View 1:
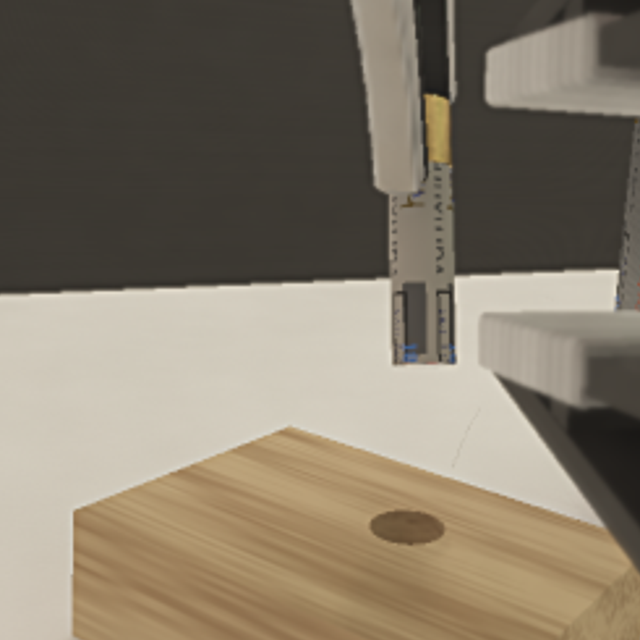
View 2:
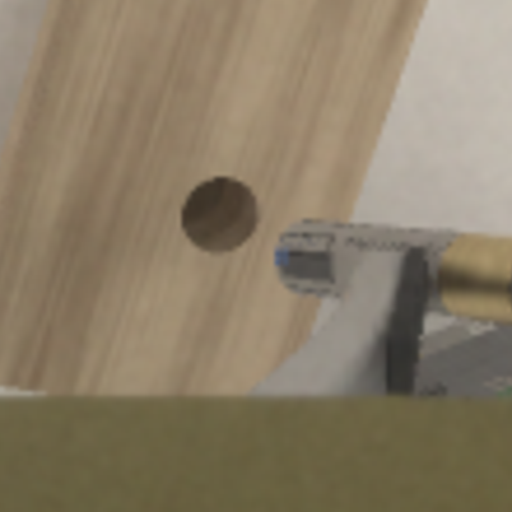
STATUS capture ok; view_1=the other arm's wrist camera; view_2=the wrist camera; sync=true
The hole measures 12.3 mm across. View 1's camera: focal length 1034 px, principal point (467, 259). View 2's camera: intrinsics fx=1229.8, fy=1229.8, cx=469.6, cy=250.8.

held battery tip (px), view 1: (424, 366)
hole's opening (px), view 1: (407, 527)
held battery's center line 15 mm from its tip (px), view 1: (422, 273)
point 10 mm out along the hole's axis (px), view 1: (411, 468)
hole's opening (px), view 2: (220, 215)
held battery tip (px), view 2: (303, 256)
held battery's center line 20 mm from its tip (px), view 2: (399, 267)
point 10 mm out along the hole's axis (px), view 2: (238, 232)
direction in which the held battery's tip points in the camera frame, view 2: [-0.71, -0.07, 0.70]
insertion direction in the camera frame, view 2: [-0.44, -0.28, 0.85]
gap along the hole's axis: 0.025 m
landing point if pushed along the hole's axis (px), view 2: (251, 210)
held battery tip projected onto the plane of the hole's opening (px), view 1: (413, 514)
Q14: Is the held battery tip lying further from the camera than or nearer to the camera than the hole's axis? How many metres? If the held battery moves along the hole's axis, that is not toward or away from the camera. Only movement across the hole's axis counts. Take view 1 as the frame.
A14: 0.005 m further
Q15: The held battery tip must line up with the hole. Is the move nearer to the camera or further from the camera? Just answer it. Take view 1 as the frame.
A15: nearer
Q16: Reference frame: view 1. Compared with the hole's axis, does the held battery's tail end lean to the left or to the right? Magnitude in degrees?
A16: 5° left
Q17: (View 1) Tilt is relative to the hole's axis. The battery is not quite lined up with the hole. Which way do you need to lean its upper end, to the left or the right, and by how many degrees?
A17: To the right, 5°
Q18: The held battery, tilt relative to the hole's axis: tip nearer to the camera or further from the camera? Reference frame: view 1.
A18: nearer
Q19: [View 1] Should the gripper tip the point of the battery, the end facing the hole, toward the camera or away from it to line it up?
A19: Away from it
